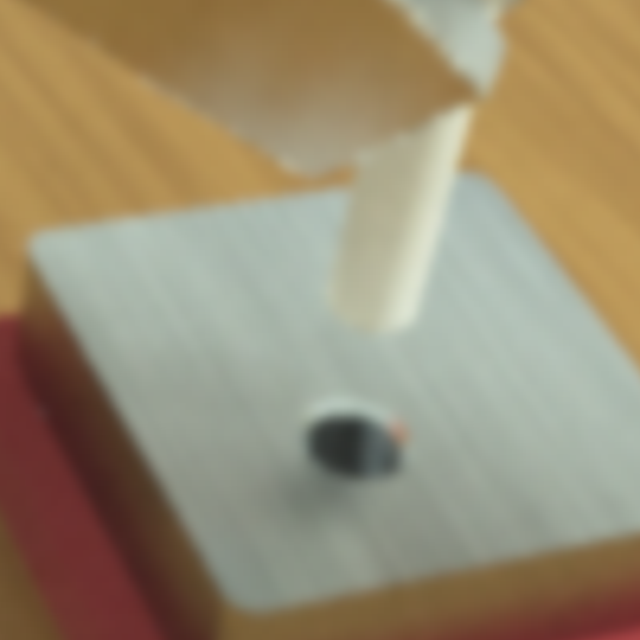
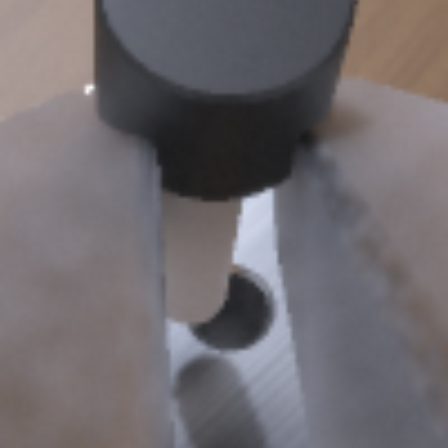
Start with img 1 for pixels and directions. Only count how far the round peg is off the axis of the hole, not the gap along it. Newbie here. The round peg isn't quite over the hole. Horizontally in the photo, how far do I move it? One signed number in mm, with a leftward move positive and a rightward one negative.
-1.7 mm

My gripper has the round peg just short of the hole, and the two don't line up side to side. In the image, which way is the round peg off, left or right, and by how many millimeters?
Left, 1.7 mm

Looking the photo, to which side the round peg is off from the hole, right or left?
Left

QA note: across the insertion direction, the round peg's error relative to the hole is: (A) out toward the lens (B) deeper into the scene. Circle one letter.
B

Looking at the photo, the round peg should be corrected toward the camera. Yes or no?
Yes

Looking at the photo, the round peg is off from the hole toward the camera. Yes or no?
No

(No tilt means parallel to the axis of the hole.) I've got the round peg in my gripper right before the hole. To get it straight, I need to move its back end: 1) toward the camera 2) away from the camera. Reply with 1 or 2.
2
